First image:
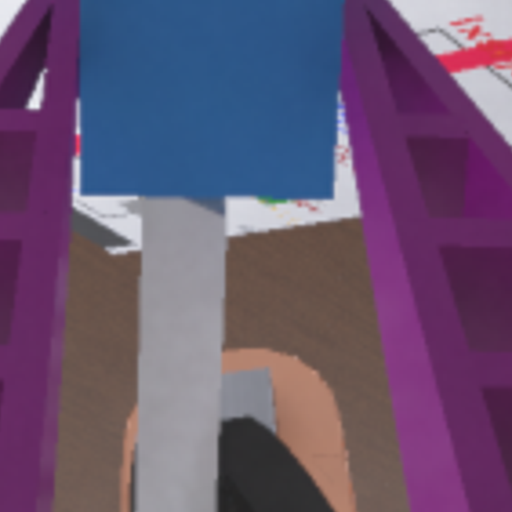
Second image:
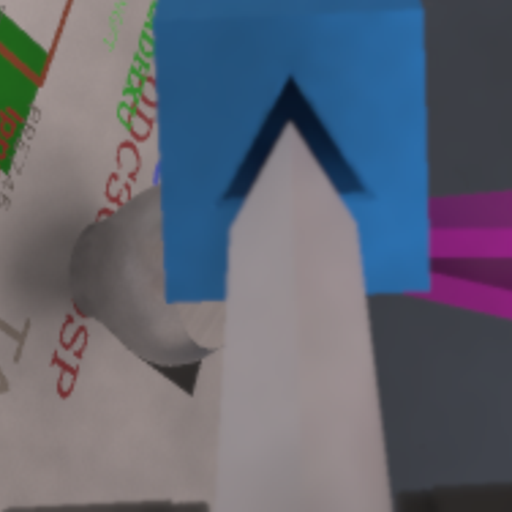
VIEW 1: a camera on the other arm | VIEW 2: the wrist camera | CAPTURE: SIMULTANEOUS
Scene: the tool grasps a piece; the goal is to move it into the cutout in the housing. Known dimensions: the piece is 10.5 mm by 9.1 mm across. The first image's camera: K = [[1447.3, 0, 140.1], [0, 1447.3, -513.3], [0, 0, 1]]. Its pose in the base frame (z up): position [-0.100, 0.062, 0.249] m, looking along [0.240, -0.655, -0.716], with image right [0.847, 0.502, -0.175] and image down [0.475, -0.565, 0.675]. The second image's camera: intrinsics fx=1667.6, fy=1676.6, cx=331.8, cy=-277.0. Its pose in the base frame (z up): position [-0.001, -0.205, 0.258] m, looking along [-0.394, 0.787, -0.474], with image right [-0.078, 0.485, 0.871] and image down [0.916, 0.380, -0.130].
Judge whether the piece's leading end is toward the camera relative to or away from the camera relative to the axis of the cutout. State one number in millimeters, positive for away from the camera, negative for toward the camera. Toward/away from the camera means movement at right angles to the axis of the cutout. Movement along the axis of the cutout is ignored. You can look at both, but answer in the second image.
-0.4
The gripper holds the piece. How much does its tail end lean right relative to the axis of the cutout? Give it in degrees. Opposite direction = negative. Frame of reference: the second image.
0
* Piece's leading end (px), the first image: (197, 180)
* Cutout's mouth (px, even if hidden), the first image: (202, 120)
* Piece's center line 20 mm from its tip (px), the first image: (192, 330)
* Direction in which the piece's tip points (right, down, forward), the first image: [0.02, -0.97, -0.24]
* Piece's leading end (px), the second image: (292, 190)
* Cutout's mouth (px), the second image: (293, 157)
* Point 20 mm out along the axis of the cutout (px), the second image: (297, 260)
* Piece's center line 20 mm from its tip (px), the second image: (296, 303)
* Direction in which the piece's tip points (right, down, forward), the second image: [-0.04, -0.12, 0.99]
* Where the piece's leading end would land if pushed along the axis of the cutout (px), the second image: (290, 153)
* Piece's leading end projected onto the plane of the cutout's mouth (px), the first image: (199, 119)
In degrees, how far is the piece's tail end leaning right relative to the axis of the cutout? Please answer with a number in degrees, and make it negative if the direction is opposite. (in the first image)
0
